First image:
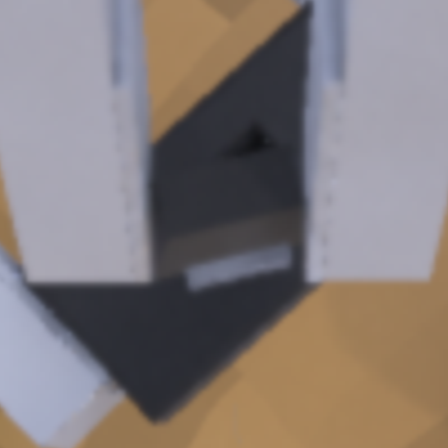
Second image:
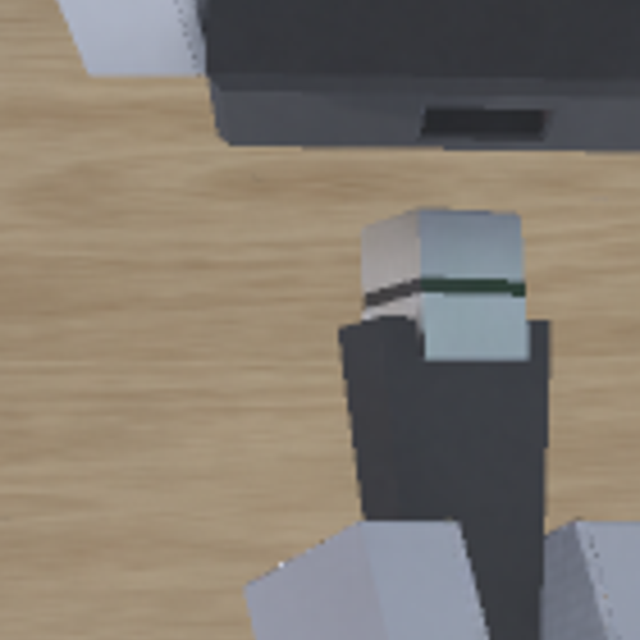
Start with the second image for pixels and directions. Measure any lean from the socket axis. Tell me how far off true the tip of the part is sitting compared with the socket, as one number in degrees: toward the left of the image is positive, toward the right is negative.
3°
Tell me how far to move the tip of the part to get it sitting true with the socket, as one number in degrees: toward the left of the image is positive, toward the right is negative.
-3°
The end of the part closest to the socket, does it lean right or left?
It leans left.
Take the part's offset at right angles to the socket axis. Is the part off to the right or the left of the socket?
It's off to the left.
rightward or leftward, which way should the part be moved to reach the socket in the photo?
rightward
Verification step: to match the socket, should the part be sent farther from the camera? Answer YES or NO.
NO
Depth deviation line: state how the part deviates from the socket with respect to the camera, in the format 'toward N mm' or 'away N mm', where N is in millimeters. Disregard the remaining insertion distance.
away 1 mm
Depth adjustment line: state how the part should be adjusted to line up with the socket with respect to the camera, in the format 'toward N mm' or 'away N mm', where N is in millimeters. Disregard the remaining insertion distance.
toward 1 mm
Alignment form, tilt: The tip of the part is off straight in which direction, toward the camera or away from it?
The tip is off straight by 2° toward the camera.
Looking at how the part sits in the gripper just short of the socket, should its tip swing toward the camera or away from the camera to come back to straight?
Its tip should swing 2° away from the camera.
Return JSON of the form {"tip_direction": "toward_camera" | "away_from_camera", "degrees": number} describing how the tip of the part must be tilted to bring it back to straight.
{"tip_direction": "away_from_camera", "degrees": 2}
